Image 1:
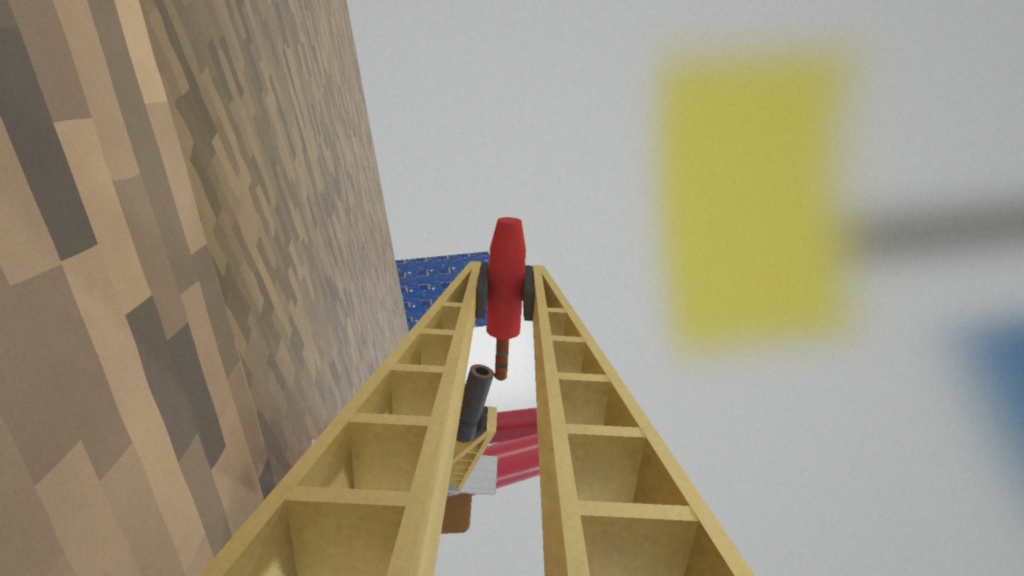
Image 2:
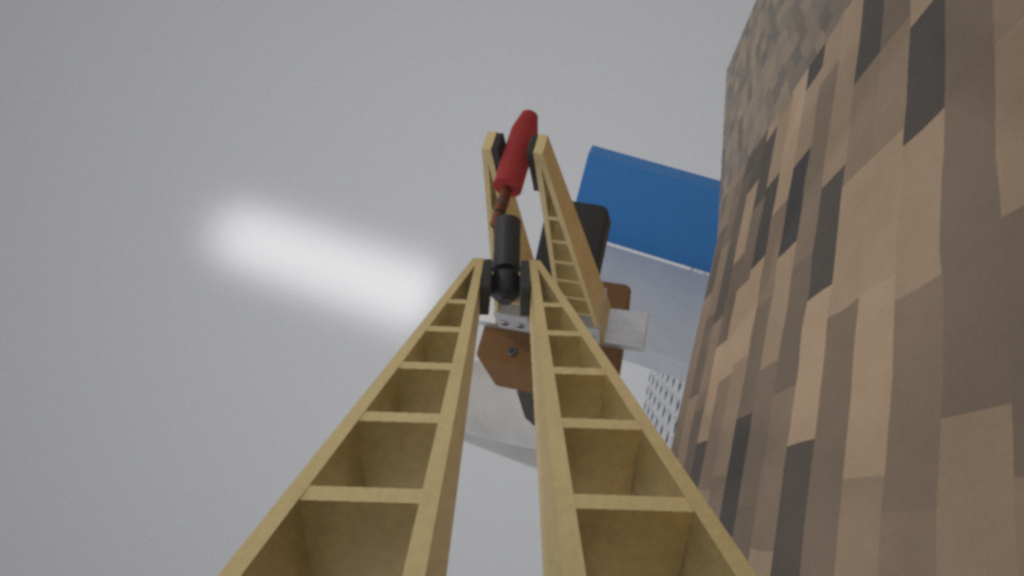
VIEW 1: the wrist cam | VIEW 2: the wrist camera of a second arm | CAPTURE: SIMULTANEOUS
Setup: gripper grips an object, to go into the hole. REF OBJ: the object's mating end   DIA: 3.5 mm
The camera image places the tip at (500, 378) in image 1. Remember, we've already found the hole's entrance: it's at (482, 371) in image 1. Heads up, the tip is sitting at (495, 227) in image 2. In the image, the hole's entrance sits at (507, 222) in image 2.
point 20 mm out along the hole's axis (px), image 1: (501, 308)
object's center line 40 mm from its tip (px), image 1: (508, 232)
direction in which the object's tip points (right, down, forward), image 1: [-0.06, 0.92, 0.38]
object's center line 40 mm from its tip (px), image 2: (527, 123)
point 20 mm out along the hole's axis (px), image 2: (510, 165)
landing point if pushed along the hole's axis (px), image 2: (494, 235)
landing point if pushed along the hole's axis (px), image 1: (497, 387)
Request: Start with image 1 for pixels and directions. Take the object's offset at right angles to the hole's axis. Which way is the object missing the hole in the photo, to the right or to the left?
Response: It's missing it to the right.
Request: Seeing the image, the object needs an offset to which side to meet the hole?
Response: The left
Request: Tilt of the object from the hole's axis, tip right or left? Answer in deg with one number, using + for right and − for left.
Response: +12.6
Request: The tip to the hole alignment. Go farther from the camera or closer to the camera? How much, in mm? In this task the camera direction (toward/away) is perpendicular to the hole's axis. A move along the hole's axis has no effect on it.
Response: farther, 5.3 mm
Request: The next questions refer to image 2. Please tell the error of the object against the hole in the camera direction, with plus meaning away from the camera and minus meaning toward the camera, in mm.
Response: +6.7 mm
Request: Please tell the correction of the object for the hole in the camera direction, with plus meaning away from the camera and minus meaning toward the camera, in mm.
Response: -6.7 mm
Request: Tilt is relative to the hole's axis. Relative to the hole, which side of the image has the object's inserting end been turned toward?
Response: Left
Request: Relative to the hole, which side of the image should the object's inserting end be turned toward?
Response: Right
